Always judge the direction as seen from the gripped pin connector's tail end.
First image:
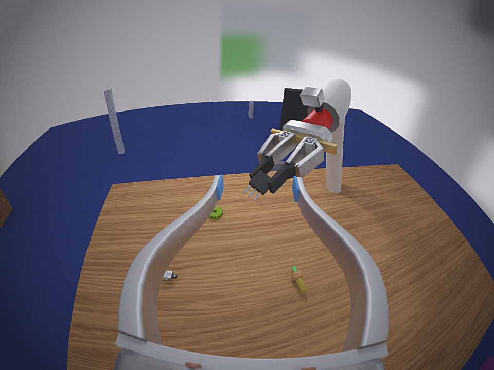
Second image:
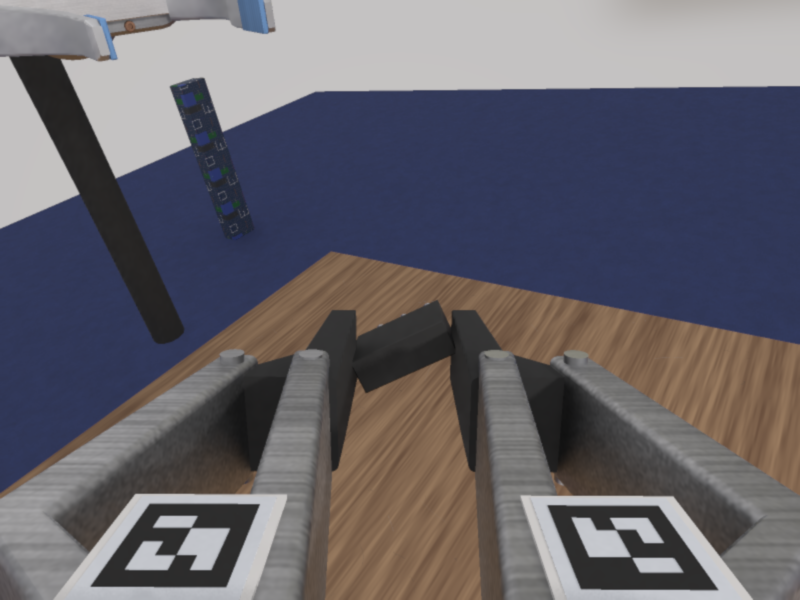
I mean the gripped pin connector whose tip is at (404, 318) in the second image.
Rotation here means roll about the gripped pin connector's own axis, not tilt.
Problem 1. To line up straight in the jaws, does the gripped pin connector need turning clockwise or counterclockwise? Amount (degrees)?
clockwise, 26°
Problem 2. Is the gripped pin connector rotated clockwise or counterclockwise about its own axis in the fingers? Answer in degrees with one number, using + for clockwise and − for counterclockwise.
-26
